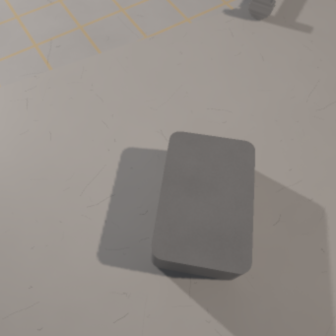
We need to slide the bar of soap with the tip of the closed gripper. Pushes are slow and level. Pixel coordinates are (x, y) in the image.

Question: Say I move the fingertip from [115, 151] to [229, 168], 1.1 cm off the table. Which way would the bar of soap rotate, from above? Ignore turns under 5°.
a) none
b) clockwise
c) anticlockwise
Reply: b
